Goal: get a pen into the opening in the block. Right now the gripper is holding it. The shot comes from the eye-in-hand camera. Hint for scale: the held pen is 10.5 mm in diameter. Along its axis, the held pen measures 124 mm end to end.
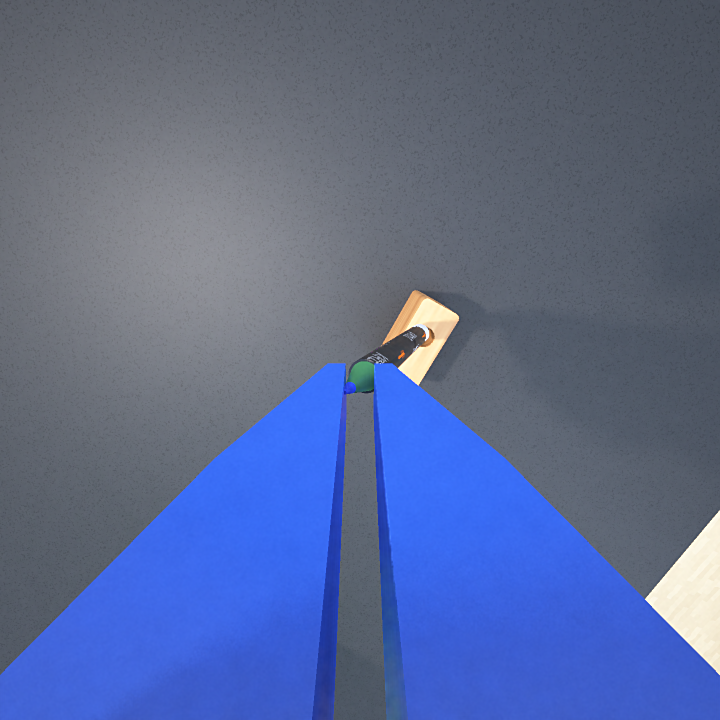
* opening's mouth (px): [424, 337]
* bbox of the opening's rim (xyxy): [413, 327, 434, 347]
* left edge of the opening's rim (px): [413, 337]
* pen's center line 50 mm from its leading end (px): [402, 347]
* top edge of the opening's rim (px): [424, 326]
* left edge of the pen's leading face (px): [412, 333]
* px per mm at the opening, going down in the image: 1.7
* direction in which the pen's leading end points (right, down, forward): [0.30, -0.18, 0.94]
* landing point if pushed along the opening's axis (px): [417, 329]
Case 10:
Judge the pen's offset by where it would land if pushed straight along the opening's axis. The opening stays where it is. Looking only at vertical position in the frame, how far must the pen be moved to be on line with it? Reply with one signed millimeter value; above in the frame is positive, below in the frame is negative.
-4.5 mm
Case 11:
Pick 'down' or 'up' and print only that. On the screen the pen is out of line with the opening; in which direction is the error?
up
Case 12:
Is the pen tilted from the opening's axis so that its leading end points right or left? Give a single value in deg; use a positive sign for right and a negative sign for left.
17
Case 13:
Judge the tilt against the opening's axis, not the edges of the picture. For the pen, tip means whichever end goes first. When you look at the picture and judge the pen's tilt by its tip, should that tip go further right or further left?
The tip should go further left.
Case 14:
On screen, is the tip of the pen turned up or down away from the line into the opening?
down
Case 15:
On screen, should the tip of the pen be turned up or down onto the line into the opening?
up
